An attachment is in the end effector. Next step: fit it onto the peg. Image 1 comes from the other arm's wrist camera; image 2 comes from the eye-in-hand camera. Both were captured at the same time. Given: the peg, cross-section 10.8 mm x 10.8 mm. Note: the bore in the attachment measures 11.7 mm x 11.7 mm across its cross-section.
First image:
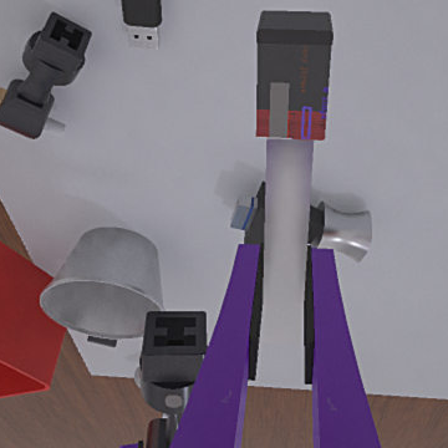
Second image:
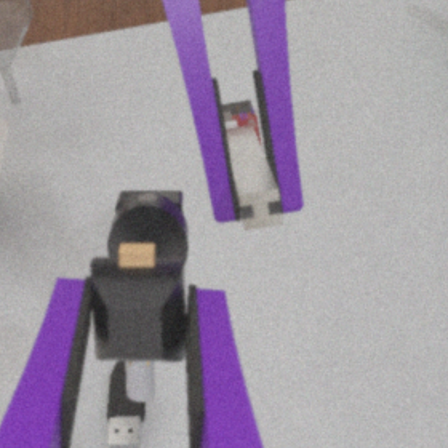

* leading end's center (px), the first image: (175, 331)
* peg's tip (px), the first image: (282, 330)
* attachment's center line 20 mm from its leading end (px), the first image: (175, 383)
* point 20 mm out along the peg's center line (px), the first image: (279, 380)
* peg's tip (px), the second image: (261, 209)
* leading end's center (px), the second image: (151, 220)
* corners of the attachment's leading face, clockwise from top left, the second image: (118, 190), (183, 189), (184, 250), (121, 249)
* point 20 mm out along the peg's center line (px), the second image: (270, 239)
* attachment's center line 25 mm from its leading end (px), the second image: (146, 256)
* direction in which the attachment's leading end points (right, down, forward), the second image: [0.12, -0.26, 0.96]
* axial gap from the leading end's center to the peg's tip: 1 mm
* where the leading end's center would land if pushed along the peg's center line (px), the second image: (151, 219)
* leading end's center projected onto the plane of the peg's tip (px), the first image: (175, 329)
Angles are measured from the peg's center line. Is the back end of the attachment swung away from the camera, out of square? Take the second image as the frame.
No
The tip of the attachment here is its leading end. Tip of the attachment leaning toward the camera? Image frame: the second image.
No
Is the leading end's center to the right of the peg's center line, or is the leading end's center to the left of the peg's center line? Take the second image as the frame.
left
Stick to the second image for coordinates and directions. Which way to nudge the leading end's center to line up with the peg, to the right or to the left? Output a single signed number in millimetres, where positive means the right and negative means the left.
30
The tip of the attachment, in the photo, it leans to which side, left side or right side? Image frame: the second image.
right
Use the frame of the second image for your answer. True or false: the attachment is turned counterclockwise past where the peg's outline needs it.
False
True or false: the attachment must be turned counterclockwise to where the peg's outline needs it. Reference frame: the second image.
True
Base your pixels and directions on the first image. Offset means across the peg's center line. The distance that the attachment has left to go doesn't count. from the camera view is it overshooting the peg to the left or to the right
to the left
